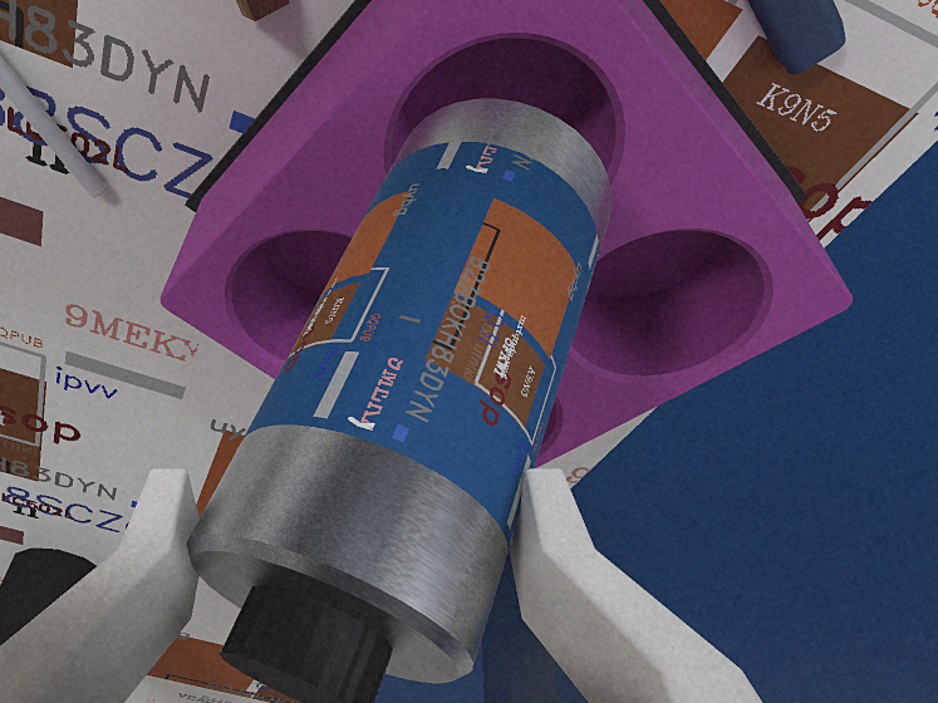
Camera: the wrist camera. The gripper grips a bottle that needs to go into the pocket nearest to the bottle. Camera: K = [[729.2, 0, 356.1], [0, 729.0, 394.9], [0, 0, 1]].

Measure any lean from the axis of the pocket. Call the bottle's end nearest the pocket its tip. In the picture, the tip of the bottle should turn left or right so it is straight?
left

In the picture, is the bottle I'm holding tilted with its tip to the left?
No

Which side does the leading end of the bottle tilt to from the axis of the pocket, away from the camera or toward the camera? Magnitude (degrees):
toward, 7°

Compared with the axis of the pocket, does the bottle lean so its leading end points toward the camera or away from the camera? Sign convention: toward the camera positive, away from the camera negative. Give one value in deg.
7

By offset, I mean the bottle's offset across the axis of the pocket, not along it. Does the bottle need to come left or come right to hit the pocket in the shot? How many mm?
Right, 0.8 mm

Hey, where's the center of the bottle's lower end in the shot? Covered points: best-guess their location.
(501, 190)

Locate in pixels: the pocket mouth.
(501, 155)

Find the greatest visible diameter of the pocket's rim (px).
230 px

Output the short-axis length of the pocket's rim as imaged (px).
201 px

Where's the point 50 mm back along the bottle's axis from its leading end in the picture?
(439, 339)

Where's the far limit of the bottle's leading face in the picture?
(512, 263)

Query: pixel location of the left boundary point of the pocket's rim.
(393, 173)

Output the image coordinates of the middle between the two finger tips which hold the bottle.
(356, 509)

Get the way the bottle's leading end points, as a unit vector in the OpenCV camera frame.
[0.37, -0.79, 0.48]

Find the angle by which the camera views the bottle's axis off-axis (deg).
43°

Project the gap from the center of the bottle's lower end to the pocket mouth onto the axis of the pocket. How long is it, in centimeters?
1.76 cm

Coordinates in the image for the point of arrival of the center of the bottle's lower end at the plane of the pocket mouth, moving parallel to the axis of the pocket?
(498, 155)
